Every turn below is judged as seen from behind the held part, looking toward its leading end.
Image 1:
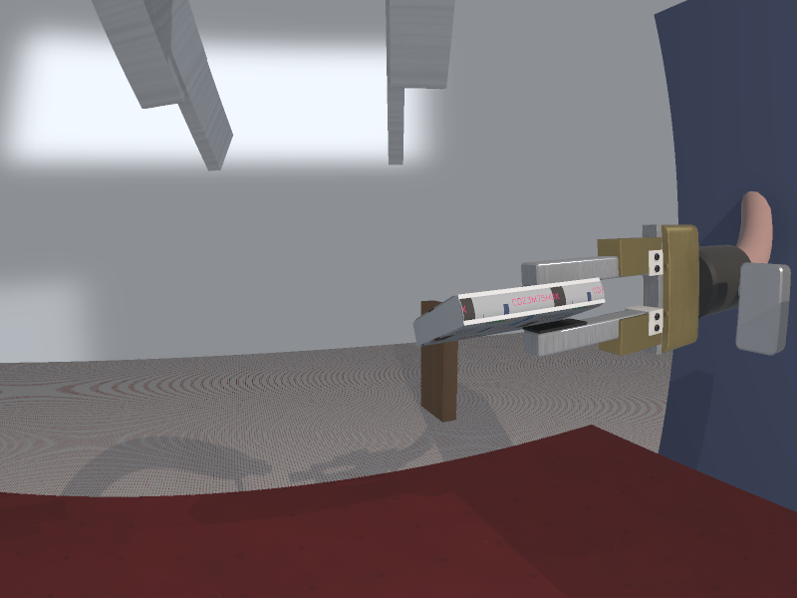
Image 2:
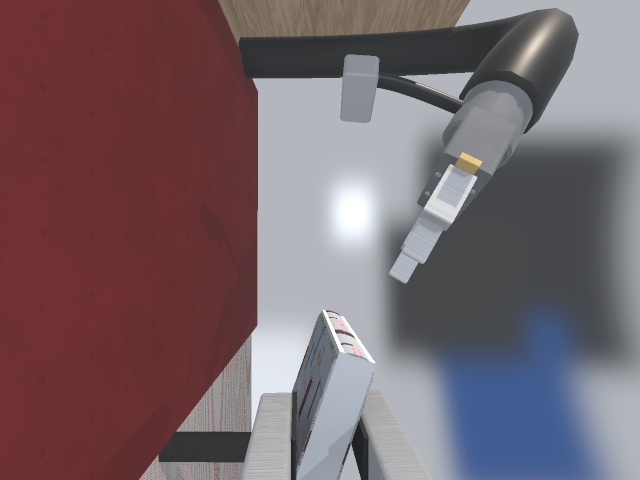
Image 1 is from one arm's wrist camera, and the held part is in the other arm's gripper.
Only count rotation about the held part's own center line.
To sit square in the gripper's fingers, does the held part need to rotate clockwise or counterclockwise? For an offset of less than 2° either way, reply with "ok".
counterclockwise
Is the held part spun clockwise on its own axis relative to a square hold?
yes
